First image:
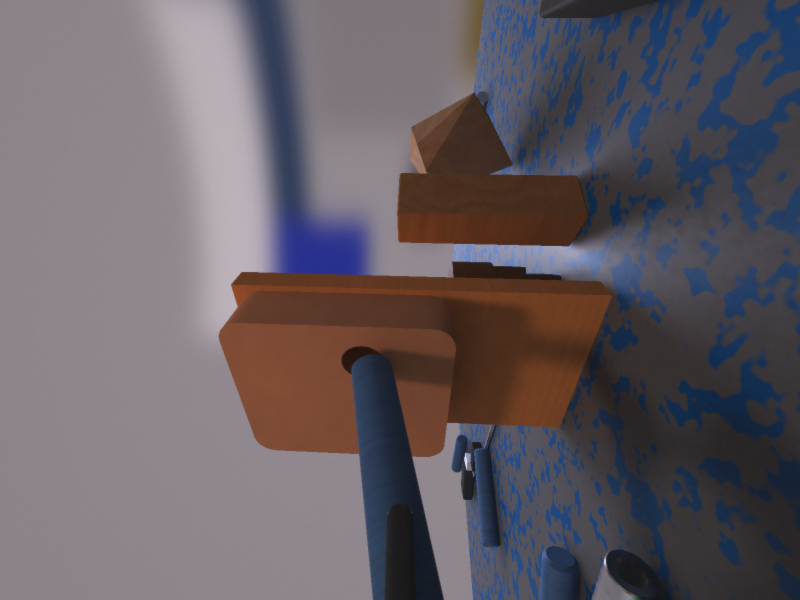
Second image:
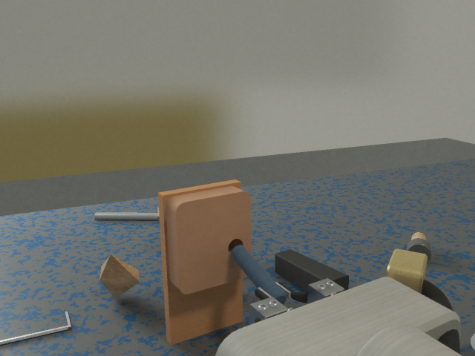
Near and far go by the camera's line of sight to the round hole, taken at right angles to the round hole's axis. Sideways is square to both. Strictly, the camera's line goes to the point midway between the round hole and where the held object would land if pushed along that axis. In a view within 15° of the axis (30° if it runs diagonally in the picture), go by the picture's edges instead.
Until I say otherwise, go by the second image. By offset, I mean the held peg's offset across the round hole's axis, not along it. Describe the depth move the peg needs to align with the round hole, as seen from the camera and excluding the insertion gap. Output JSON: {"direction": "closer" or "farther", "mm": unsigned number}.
{"direction": "closer", "mm": 2.0}

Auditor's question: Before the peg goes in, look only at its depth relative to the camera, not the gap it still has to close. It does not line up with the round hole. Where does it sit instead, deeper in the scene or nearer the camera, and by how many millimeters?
Deeper in the scene, 2.0 mm

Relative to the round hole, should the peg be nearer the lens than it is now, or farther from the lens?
Nearer

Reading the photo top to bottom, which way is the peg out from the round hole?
Toward the bottom

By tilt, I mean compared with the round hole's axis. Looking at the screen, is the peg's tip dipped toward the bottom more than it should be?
No

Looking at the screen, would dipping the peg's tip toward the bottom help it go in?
Yes
